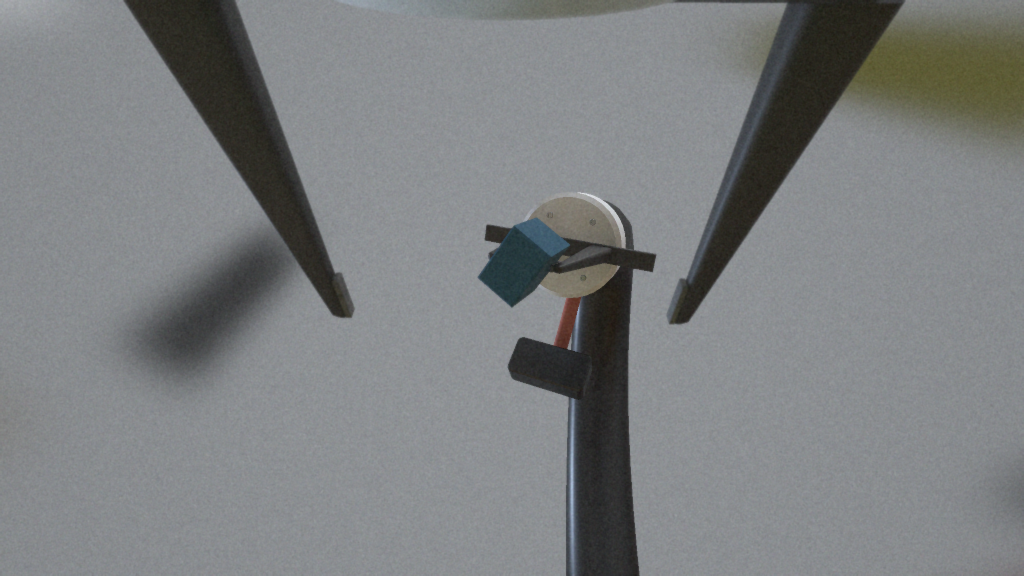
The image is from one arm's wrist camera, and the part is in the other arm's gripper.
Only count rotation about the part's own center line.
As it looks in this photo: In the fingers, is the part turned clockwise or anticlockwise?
Clockwise
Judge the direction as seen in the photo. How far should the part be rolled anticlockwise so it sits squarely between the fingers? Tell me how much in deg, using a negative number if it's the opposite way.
30
